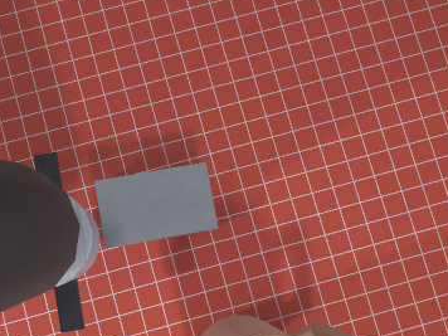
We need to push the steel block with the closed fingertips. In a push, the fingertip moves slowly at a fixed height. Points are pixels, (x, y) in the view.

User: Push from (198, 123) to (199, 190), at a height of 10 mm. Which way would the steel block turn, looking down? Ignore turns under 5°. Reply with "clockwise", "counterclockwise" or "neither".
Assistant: clockwise
